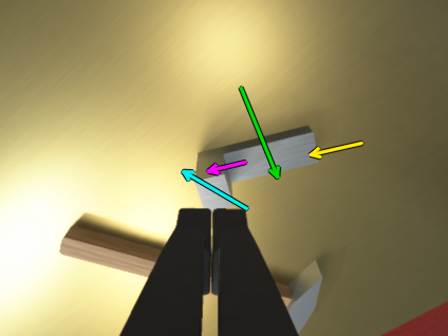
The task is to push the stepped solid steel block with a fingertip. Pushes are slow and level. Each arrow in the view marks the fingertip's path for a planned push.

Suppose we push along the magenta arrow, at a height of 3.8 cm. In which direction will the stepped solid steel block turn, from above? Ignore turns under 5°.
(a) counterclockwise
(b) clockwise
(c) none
a
